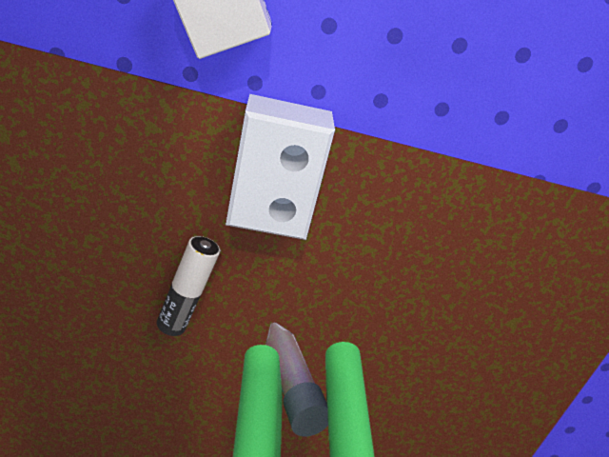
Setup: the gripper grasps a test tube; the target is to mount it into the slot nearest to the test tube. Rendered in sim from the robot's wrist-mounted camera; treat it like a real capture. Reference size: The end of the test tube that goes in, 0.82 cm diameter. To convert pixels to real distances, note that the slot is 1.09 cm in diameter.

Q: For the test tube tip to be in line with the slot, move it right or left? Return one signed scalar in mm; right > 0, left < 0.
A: 1
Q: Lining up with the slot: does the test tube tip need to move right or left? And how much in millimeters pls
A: right, 1 mm
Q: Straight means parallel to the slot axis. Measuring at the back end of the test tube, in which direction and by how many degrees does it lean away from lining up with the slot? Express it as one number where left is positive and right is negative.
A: -17°
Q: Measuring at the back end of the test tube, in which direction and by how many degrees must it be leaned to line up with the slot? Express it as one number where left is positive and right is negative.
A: +17°
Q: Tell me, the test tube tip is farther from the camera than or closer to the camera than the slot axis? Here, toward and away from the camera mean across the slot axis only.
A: closer
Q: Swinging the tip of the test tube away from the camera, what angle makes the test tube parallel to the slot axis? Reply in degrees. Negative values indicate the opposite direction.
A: -1
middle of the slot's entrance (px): (282, 210)
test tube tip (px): (273, 325)
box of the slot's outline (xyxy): [268, 198, 296, 222]
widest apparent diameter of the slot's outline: 28 px
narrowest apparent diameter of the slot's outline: 24 px
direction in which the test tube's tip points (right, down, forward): [-0.30, -0.48, 0.82]
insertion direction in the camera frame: [-0.01, -0.51, 0.86]
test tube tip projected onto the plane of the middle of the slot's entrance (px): (280, 208)
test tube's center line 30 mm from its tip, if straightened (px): (268, 408)
